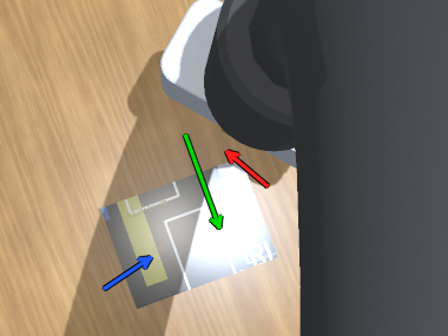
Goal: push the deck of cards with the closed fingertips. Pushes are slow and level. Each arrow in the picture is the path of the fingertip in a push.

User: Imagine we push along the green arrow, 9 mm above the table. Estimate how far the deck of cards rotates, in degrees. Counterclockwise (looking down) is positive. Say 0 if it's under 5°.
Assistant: -37
